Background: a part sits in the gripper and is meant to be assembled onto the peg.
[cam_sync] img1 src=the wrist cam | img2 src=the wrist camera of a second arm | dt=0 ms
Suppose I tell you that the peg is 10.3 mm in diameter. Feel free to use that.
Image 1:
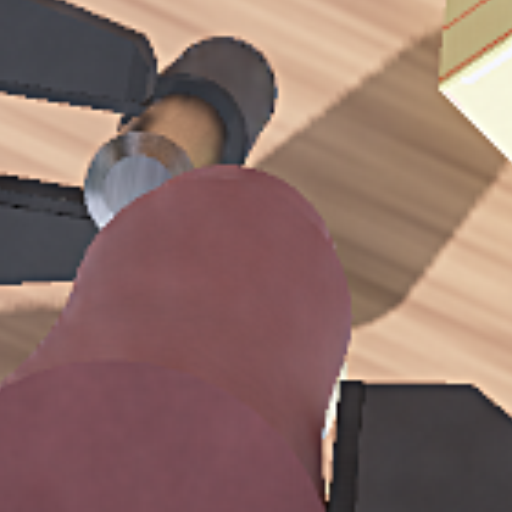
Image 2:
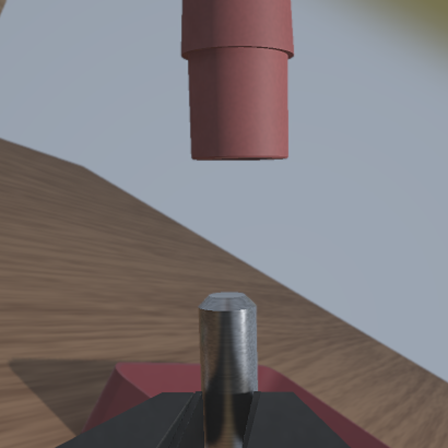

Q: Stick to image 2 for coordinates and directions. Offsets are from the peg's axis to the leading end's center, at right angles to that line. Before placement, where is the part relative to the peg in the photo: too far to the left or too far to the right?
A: It's too far to the right.
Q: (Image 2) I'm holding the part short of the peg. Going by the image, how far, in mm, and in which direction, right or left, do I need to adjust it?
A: 3.0 mm, left
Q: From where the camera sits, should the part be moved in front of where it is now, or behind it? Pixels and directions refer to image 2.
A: in front
